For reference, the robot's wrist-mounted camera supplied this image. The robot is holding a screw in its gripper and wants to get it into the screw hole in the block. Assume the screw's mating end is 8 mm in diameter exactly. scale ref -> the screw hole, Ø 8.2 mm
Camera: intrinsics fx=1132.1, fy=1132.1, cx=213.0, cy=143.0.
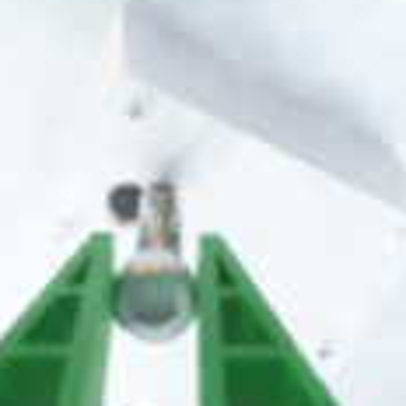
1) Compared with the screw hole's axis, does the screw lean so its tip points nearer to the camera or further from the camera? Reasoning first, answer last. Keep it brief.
If it were straight, the screw would be seen about 27° from end-on
It's seen about 16° from end-on
Its rear end leans 27 - 16 = 11° nearer to the camera, so its tip points further from the camera
Final answer: further

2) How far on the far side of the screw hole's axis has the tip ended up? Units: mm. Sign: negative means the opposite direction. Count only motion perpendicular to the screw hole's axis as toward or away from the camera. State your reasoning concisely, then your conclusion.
Tip at (162, 198), screw hole at (129, 204)
Gap along the axis ≈ 2.7 mm
Pushed straight in, it lands at (162, 192)
Its miss has a component of 11.2 px nearer to the camera
Scale that way ≈ 4.61 px/mm
Offset = 11.2 / 4.61 = 2.4 mm
Final answer: -2.4

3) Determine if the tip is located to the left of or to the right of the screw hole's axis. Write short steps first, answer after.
Tip at (162, 198), screw hole at (129, 204)
Gap along the axis ≈ 2.7 mm
Pushed straight in, it lands at (162, 192)
Its miss has a component of 33.5 px to the right
Scale that way ≈ 5.19 px/mm
Offset = 33.5 / 5.19 = 6.5 mm
Final answer: right

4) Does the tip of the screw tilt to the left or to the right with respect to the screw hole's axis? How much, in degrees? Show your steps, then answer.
Tip at (162, 198)
50 mm back along its center line: (155, 292)
If it were straight, that would be at (173, 350)
The difference has a component of 16.1 px to the left
At about 6.72 px/mm, that's 16.1 / 6.72 = 2.4 mm
Its rear end leans asin(2.4 / 50) = 3° that way, so its tip points to the right
Final answer: right, 3°
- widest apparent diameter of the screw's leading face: 40 px
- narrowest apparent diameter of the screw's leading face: 38 px
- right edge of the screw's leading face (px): (182, 198)
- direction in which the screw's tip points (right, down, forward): [-0.02, -0.23, 0.97]
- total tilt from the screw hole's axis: 12°
